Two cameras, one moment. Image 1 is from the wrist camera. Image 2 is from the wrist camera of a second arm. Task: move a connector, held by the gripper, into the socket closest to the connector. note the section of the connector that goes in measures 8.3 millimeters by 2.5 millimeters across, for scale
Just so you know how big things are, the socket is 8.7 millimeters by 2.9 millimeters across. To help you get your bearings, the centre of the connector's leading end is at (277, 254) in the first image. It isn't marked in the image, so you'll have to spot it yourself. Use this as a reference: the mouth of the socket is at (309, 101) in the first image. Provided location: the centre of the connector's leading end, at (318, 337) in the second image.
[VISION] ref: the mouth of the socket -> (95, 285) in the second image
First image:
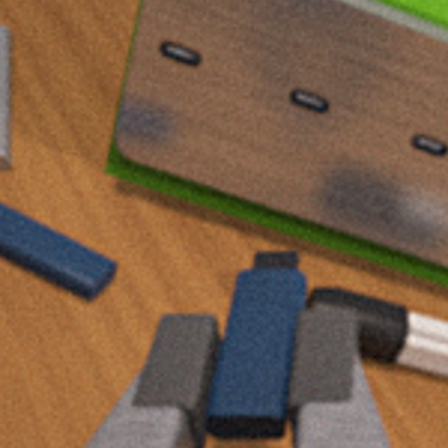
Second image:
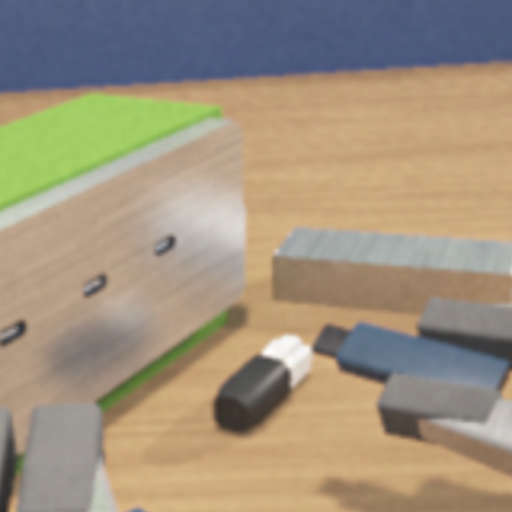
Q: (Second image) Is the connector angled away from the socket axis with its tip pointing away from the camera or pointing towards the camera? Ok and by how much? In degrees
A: towards, 2°
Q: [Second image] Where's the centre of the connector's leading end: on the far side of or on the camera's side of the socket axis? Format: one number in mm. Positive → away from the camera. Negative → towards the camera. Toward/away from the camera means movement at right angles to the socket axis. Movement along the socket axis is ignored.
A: -1.0
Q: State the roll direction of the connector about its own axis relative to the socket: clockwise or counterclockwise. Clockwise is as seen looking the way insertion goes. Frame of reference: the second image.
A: counterclockwise
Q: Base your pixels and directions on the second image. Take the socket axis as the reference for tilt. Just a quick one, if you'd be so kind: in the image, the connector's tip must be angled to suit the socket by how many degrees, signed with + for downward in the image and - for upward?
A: +3°
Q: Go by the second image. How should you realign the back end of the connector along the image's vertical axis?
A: Tilt it up
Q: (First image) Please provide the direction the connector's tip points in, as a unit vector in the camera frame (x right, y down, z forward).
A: [0.05, -0.69, 0.72]
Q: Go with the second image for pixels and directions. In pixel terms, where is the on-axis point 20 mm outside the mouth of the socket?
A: (159, 300)
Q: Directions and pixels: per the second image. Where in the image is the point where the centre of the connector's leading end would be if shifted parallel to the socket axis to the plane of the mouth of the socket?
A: (92, 286)
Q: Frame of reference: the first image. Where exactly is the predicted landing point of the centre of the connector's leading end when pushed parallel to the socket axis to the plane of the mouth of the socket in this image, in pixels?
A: (305, 99)
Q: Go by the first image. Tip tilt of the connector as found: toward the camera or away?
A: As found, the tip is tilted 3° toward the camera.
